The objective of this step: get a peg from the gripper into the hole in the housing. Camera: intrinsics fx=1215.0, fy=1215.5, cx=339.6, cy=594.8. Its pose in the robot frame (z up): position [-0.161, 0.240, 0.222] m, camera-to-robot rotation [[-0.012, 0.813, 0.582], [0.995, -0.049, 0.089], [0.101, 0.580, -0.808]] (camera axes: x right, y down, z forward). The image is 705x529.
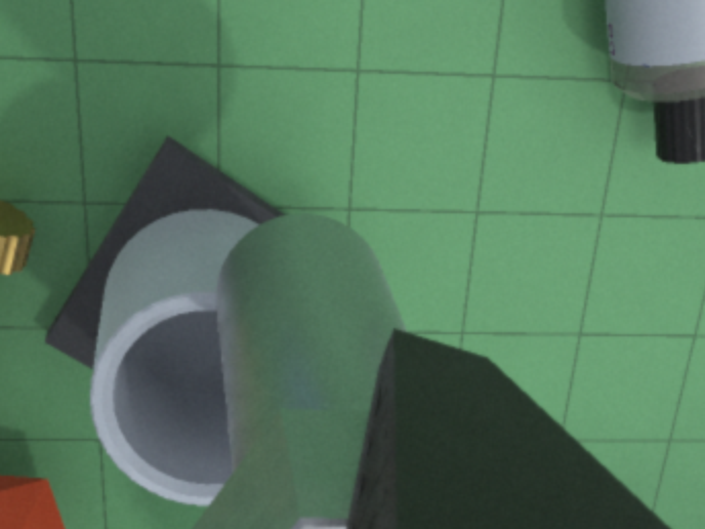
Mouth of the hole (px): [210, 405]
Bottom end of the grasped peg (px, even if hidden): [299, 293]
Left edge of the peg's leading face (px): [229, 300]
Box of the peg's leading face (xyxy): [228, 222, 370, 358]
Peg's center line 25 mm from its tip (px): [317, 363]
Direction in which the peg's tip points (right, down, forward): [-0.12, -0.58, 0.80]
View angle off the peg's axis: 23 degrees
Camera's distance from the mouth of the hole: 19.9 cm
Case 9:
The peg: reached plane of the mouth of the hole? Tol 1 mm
Yes
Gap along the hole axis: 0.0004 m
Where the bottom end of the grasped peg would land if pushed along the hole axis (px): [299, 292]
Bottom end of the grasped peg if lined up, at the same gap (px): [210, 406]
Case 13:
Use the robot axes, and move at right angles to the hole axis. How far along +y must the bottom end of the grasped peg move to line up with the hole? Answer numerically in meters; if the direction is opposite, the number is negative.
-0.0146
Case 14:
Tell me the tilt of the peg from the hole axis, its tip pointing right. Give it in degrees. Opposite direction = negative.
-1
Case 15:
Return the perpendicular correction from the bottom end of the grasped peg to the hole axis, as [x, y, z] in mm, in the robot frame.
[18.7, -14.6, 0.0]
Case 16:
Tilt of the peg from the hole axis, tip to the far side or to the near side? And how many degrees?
0 degrees
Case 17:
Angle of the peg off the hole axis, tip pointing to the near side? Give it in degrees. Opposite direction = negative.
0
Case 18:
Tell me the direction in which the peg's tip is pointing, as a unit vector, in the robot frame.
[-0.01, -0.02, -1.00]
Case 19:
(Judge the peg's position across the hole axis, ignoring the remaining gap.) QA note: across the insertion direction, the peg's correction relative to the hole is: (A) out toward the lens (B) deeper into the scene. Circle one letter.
B
